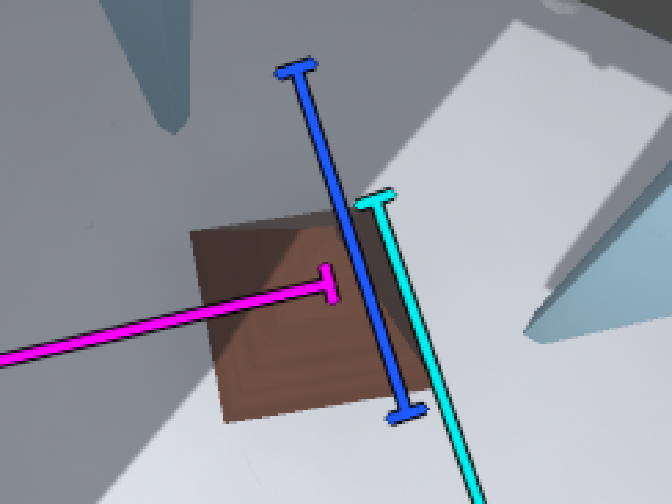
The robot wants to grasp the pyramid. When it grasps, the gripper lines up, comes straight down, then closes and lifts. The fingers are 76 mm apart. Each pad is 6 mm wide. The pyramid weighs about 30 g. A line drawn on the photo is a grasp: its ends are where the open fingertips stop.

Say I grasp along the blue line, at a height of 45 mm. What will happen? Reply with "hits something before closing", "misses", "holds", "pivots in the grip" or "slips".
misses
